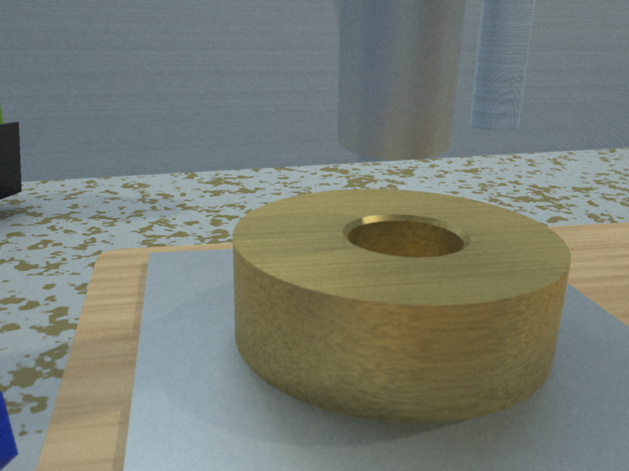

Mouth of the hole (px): (405, 233)
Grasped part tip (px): (393, 139)
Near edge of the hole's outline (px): (405, 254)
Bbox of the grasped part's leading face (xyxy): [337, 121, 451, 160]
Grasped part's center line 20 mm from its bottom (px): (397, 75)
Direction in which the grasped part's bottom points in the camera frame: [0.00, 0.88, 0.48]
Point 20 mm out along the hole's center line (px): (410, 171)
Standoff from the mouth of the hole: 28.0 mm
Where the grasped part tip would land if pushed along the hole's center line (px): (388, 224)
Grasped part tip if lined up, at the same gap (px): (412, 145)

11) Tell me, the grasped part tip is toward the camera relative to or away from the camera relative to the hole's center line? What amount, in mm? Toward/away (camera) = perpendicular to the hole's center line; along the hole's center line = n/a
8.4 mm away

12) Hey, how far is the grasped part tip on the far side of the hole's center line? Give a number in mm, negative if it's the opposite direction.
8.4

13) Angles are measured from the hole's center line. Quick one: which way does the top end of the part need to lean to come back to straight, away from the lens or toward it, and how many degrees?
Away from the lens, 8.4°

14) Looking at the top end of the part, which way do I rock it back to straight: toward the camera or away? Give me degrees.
Away from the camera, 8.4°

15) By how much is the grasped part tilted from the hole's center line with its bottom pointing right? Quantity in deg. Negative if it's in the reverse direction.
0.0
